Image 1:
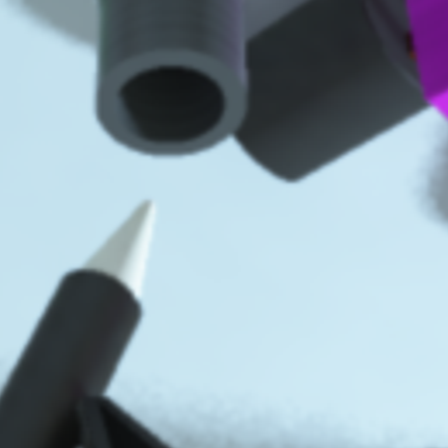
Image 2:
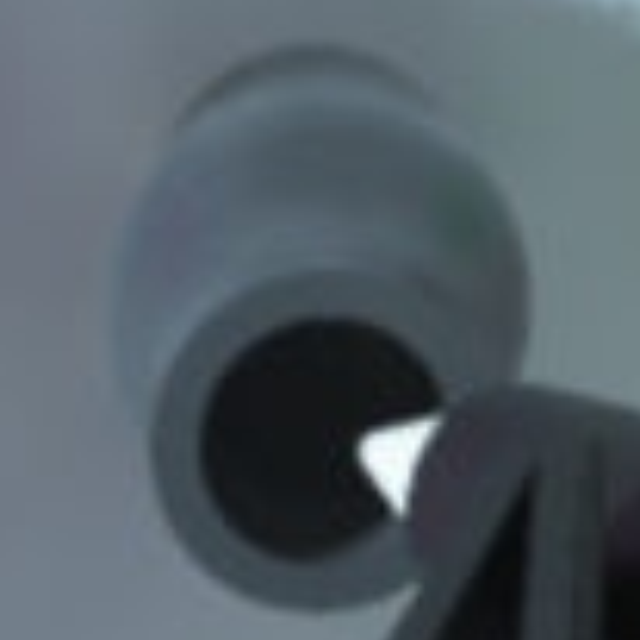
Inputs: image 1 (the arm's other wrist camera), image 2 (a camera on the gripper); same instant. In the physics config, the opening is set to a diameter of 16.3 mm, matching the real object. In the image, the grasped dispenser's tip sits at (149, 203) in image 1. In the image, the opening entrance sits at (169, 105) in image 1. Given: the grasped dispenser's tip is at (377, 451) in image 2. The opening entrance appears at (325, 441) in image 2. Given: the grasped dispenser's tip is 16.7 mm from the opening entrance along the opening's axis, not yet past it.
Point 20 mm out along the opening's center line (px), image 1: (170, 208)
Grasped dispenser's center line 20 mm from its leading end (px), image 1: (94, 312)
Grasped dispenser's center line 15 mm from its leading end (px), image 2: (489, 492)
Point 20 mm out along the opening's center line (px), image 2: (329, 519)
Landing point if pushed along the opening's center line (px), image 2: (369, 393)
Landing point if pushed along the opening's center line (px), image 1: (150, 119)
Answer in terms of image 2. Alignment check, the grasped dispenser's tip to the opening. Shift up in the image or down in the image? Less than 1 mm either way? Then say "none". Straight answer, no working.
Down
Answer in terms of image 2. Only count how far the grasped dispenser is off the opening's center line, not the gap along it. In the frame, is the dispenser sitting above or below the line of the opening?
Above
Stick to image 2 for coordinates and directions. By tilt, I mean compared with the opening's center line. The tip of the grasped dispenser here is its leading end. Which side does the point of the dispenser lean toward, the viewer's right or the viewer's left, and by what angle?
The viewer's left, 21°
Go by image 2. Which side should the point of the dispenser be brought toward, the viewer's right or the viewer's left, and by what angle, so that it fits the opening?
The viewer's right, 21°
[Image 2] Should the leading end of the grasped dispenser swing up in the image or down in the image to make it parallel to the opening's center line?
Up
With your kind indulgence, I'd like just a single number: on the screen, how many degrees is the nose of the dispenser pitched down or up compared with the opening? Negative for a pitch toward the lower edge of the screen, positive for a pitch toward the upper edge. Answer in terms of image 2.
-3°
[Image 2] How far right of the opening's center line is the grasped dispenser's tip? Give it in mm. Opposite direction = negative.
2.8
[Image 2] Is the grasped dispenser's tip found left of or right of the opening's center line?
Right
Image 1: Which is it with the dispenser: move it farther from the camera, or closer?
Move it closer to the camera, 2.9 mm.
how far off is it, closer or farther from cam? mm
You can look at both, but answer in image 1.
farther, 2.9 mm
